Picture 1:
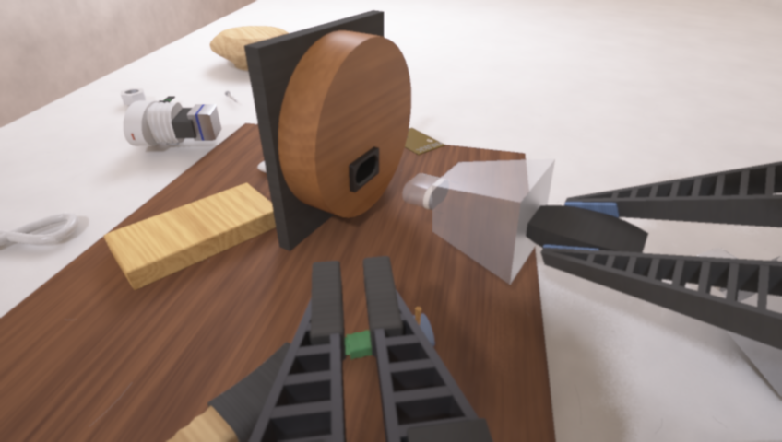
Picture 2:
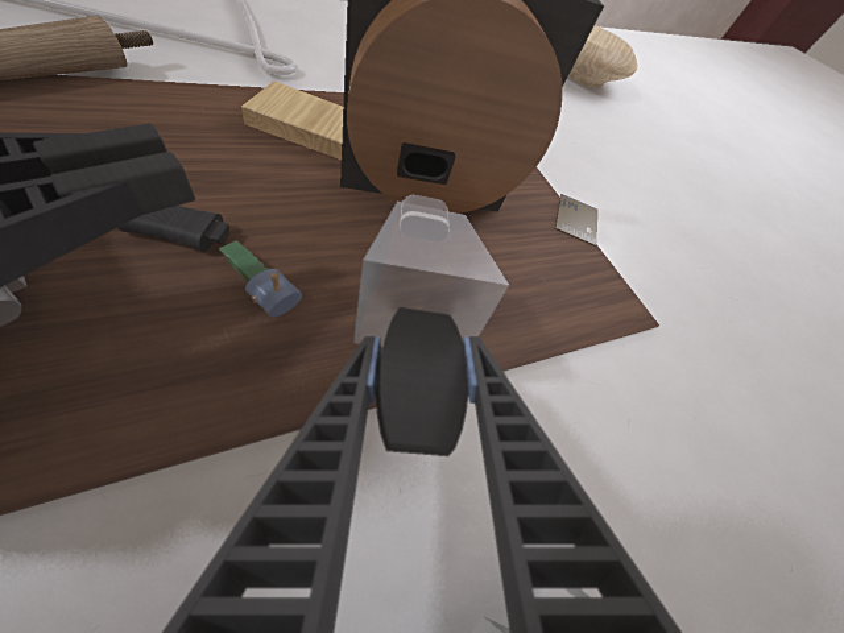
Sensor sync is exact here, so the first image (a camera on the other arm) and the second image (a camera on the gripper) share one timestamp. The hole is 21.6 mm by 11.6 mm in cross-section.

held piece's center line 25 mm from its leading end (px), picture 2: (424, 243)
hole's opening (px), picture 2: (425, 166)
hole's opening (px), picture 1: (367, 169)
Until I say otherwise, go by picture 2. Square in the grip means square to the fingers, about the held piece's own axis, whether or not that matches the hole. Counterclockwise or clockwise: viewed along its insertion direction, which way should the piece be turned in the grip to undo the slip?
It should be turned counterclockwise in the grip.
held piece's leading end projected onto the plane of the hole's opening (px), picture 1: (365, 173)
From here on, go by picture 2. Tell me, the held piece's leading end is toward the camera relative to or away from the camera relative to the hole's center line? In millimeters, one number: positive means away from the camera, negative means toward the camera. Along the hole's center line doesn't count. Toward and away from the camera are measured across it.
+0.5
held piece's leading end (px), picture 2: (424, 207)
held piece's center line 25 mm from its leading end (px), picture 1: (455, 199)
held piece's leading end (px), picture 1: (412, 187)
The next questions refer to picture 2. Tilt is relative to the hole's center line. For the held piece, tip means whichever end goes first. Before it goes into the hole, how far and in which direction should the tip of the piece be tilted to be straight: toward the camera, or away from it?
6° toward the camera
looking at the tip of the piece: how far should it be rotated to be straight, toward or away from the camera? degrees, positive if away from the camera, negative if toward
-6°
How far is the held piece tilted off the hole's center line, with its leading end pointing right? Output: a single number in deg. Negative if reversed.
+3
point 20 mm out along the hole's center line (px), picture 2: (428, 192)
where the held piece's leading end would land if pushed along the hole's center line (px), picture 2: (421, 168)
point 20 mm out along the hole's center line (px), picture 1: (399, 179)
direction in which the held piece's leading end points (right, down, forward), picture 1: [-0.82, -0.27, 0.50]
